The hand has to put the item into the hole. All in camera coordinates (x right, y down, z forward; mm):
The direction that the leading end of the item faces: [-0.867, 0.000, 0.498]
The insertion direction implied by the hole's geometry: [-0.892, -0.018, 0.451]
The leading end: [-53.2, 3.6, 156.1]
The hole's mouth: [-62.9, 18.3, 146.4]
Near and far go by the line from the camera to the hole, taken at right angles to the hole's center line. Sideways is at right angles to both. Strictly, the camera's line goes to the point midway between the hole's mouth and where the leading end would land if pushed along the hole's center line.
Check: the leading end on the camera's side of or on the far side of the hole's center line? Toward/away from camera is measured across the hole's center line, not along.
Far side
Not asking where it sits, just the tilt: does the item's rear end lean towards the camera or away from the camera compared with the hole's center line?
Towards
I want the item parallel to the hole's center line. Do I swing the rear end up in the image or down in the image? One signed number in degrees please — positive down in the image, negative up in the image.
0.7
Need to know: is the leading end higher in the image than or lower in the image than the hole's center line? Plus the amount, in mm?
16 mm higher
